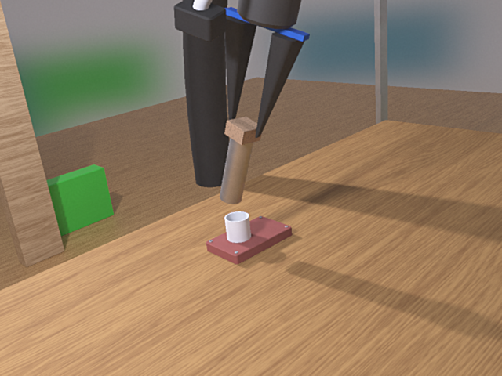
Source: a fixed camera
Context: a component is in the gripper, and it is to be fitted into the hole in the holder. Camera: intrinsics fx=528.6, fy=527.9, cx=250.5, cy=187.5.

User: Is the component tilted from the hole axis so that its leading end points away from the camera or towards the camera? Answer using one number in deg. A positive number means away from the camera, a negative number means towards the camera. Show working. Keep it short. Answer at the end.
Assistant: If it were straight, the component would be seen about 68° from end-on
It's seen about 57° from end-on
Its upper end leans 68 - 57 = 11° towards the camera, so its leading end points away from the camera
=> +11
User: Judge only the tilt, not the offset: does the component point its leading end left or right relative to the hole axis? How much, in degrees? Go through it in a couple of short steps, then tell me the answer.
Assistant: Leading end at x=230, y=197
50 mm back along its center line: x=237, y=162
If it were straight, that would be at x=225, y=159
The difference has a component of 11.1 px right
At about 0.85 px/mm, that's 11.1 / 0.85 = 13.1 mm
Its upper end leans asin(13.1 / 50) = 15° that way, so its leading end points left
=> Left, 15 degrees
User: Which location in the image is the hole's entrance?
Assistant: x=236, y=216
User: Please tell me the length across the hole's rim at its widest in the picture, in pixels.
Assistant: 22 px
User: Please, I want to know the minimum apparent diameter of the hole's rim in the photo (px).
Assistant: 9 px
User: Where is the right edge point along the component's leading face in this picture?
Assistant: x=241, y=199
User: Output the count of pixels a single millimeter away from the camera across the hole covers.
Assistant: 0.3
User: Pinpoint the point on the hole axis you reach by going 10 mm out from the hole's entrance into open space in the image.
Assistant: x=235, y=209
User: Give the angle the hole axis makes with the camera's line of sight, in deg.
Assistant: 66 degrees
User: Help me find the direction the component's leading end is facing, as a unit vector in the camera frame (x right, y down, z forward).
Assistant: [-0.18, 0.84, 0.52]
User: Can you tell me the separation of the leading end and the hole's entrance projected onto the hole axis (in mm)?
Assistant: 26.5 mm
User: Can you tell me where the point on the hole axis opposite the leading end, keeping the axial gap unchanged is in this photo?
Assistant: x=234, y=197
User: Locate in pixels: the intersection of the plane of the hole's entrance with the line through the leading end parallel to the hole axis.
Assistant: x=233, y=217
